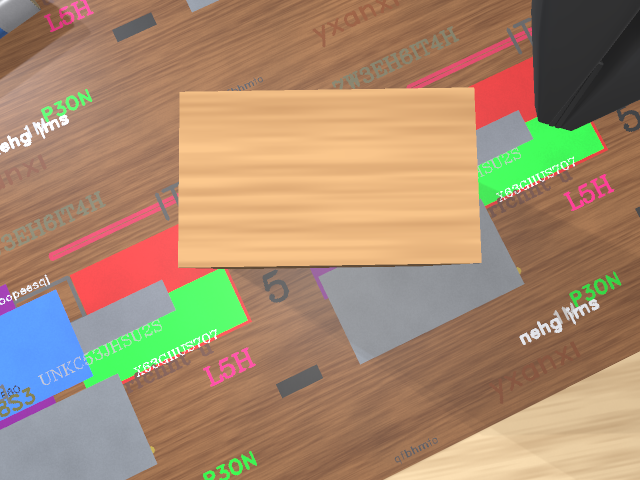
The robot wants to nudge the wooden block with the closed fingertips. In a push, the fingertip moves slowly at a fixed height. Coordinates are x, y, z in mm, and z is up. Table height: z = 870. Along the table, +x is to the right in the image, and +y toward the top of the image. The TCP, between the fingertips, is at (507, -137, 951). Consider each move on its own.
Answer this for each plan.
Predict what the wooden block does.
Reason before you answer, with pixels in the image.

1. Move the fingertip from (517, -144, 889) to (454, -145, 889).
Center of mass: (326, 197)
Path: (505, 178) to (376, 180)
Looking along the push, its line passes 12 mm right of the center of mass.
Pushing on the right turns it counterclockwise.
Answer: It slides, and turns counterclockwise by about 25° (seen from above).

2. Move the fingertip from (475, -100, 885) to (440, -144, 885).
Center of mass: (326, 197)
Path: (415, 93) to (347, 180)
The line of the push goes through the center of mass.
The fingertip meets that side 39° from head-on, so it slides along it, and the force ends up left of the center of mass.
That turns it clockwise.
Answer: It slides, and turns clockwise by about 15° (seen from above).

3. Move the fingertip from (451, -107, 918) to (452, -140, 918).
Center of mass: (326, 197)
Path: (376, 79) to (378, 155)
Looking along the push, its line passes 22 mm left of the center of mass.
Pushing on the left turns it clockwise.
Answer: It slides, and turns clockwise by about 15° (seen from above).
